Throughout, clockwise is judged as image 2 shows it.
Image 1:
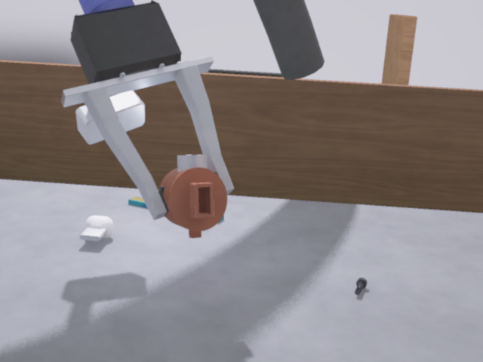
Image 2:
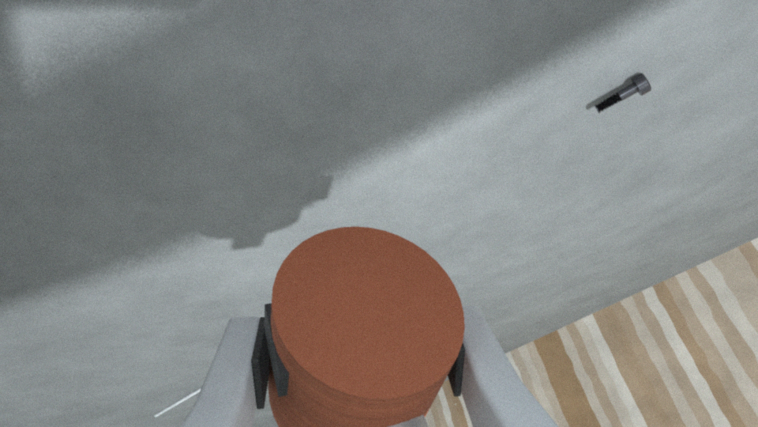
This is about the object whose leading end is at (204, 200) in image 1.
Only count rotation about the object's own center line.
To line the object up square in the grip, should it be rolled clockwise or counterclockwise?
Clockwise
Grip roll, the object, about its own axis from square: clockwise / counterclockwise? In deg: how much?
14° counterclockwise
